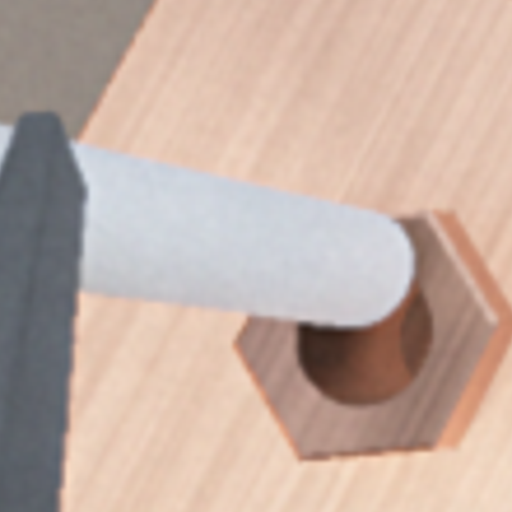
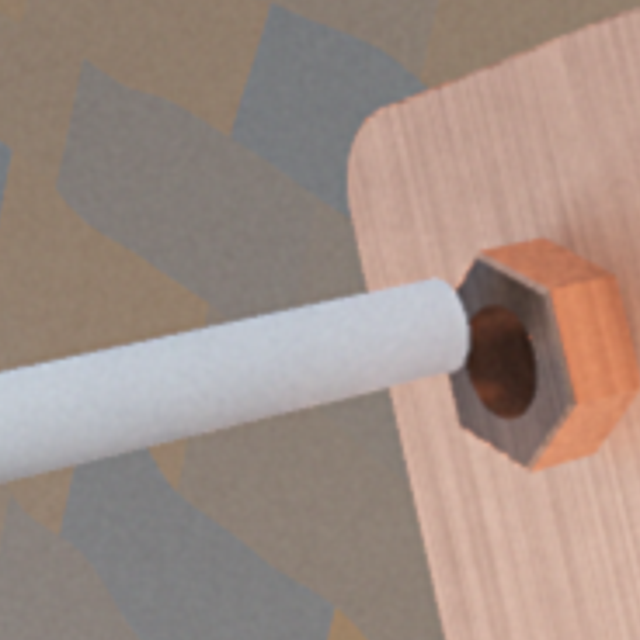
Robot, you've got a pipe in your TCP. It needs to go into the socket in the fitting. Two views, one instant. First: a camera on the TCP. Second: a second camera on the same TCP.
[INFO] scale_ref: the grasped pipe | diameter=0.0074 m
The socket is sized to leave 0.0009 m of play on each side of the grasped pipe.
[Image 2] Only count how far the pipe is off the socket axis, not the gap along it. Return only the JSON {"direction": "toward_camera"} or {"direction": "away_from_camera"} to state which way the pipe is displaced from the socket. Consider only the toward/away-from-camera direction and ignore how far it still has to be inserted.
{"direction": "away_from_camera"}
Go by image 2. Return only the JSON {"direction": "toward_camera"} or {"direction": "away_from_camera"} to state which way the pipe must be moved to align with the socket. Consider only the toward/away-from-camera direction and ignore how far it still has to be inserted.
{"direction": "toward_camera"}
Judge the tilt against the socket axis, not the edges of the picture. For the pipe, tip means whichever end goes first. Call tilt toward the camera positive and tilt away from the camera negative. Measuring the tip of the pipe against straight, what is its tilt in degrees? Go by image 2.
+5°
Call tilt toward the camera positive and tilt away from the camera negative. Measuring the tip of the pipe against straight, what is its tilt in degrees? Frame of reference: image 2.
+5°
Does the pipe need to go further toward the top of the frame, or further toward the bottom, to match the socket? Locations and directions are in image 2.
Further toward the bottom
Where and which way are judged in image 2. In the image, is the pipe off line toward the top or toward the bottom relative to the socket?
Toward the top
